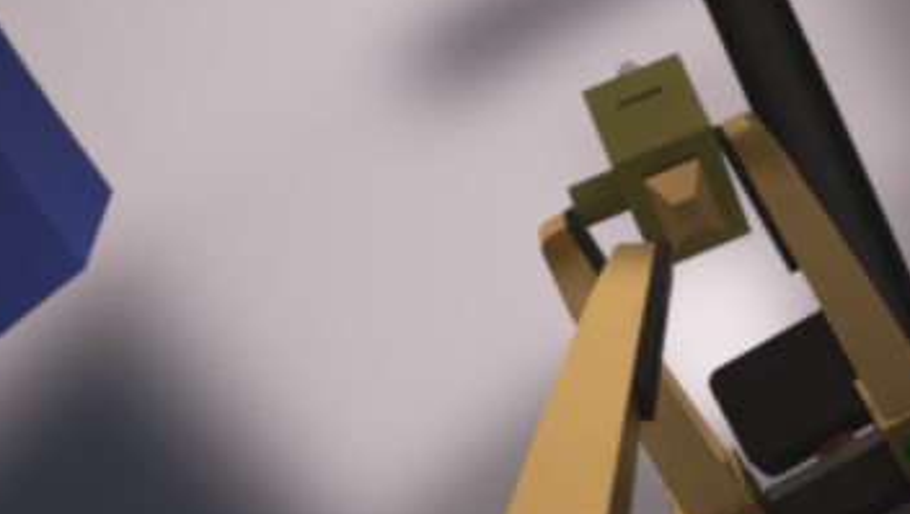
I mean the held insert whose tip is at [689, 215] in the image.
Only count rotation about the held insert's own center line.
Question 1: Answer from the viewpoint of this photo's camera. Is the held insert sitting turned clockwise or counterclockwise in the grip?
Clockwise
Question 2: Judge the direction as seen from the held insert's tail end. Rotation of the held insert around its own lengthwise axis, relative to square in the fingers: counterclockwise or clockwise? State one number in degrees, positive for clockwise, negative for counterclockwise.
-8
